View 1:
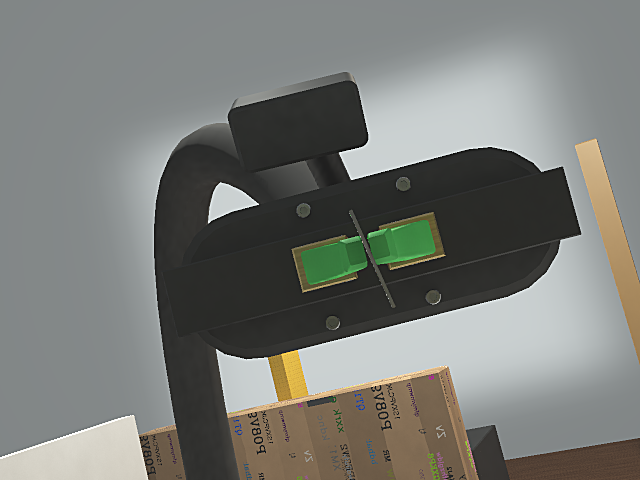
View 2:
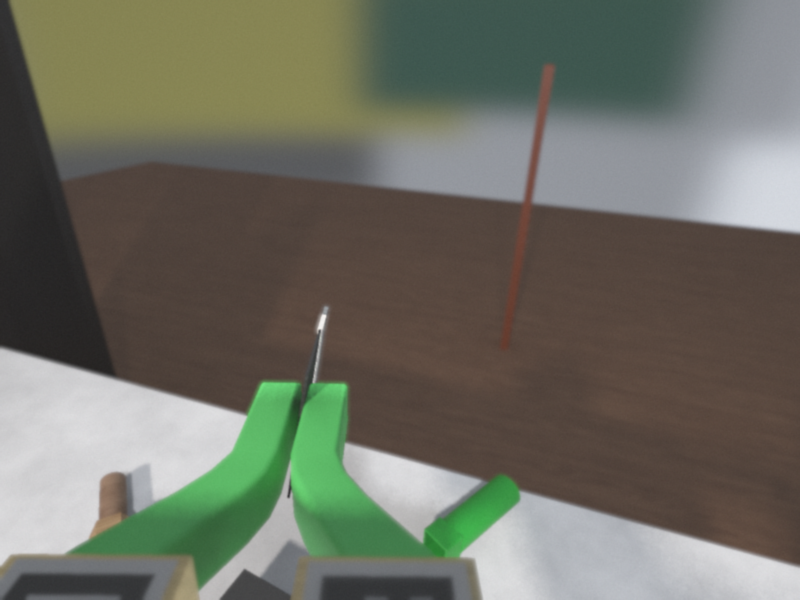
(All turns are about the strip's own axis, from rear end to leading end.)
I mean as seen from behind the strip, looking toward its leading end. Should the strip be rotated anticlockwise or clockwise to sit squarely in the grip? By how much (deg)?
10 deg anticlockwise
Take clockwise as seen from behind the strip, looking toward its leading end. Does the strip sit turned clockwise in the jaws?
yes
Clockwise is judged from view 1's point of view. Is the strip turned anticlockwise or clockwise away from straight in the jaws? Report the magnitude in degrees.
10 deg anticlockwise
